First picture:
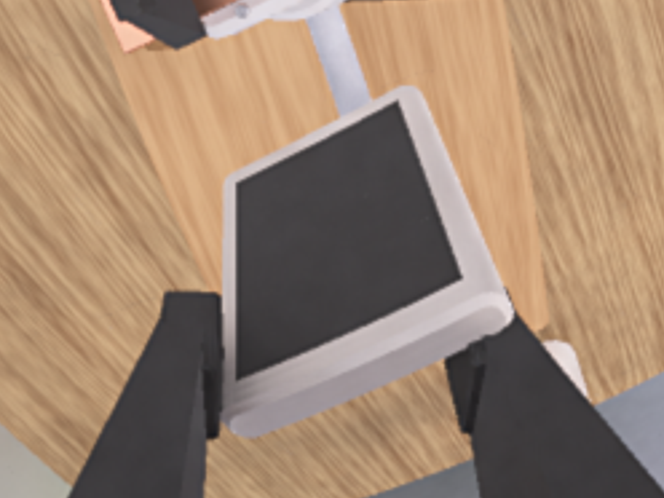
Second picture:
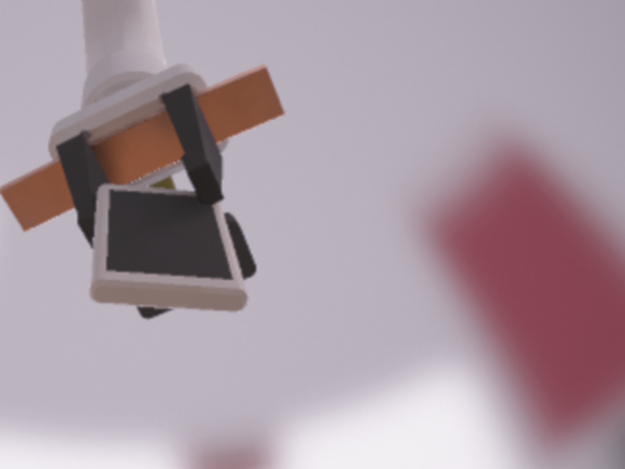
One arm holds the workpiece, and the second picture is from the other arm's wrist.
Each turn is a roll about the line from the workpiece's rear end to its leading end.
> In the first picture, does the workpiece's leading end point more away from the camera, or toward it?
away
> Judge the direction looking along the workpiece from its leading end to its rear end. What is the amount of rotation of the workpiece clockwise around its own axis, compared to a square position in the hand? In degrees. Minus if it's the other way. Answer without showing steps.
30.6
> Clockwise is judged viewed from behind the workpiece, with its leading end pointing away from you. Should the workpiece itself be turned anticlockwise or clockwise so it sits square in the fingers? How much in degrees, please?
30.6° clockwise
